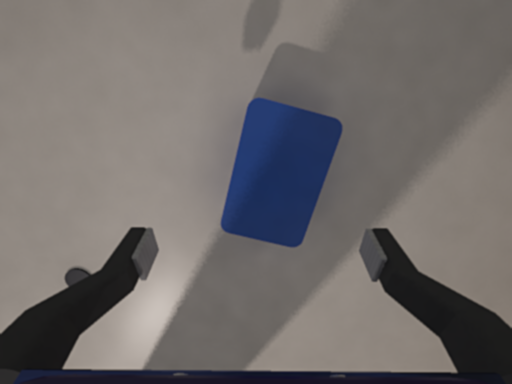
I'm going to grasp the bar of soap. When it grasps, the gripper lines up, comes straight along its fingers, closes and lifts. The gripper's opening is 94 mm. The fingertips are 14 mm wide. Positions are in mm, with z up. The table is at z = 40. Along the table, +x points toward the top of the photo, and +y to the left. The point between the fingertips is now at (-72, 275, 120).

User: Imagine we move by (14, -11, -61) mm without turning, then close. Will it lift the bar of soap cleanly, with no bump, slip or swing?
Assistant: Yes
